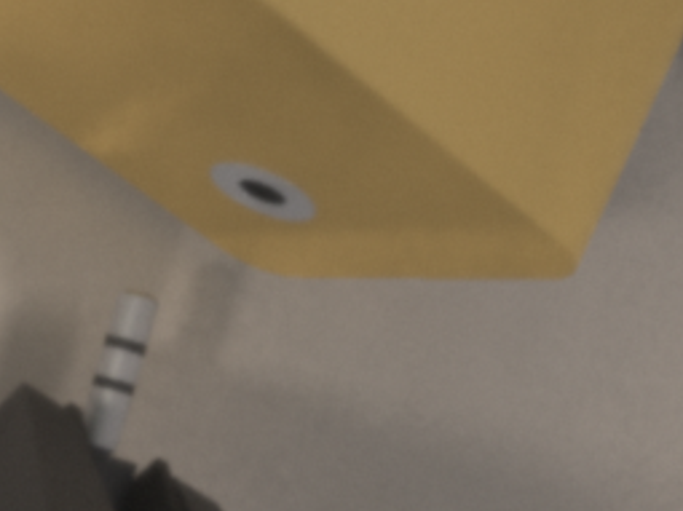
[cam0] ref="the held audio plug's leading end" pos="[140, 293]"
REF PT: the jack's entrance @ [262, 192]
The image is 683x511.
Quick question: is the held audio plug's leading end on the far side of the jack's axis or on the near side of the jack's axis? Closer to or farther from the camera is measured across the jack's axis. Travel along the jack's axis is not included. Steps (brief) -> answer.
Tip at [140, 293], jack at [262, 192]
Gap along the axis ≈ 11.6 mm
Pushed straight in, it lands at [199, 175]
Its miss has a component of 10.9 px to the far side
Scale that way ≈ 4.23 px/mm
Offset = 10.9 / 4.23 = 2.6 mm
Answer: far side
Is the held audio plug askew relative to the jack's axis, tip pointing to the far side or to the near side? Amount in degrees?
9 degrees to the near side
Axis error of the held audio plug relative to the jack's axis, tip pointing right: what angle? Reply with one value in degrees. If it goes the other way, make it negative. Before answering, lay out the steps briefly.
Tip at [140, 293]
10 mm back along its center line: [107, 406]
If it were straight, that would be at [88, 396]
The difference has a component of 21.2 px right
At about 12.04 px/mm, that's 21.2 / 12.04 = 1.8 mm
Its rear end leans asin(1.8 / 10) = 10° that way, so its tip points left
Answer: -10
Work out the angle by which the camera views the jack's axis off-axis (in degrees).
69
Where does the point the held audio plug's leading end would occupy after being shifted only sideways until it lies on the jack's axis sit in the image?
[202, 312]
